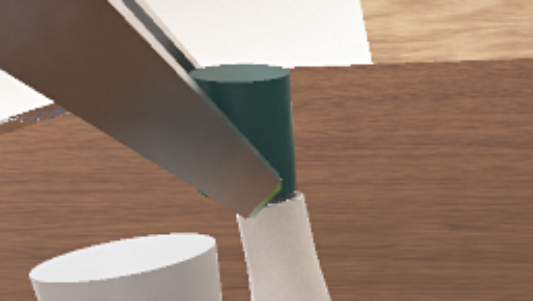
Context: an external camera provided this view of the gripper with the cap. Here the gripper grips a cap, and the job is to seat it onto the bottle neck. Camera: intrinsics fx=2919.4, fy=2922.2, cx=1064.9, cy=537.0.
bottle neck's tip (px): (268, 199)
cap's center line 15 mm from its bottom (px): (242, 112)
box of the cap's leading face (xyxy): [197, 179, 297, 201]
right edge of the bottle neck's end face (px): (303, 193)
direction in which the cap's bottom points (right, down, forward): [-0.03, 0.94, 0.34]
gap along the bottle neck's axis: 2.1 mm
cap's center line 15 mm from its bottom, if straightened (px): (230, 112)
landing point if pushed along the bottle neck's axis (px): (249, 201)
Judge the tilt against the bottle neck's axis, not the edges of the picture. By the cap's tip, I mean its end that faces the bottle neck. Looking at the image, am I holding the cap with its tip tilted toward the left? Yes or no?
Yes
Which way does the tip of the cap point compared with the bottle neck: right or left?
Left
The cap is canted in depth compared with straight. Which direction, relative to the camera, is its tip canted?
Away from the camera
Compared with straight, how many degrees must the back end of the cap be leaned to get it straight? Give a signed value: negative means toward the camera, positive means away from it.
+3°
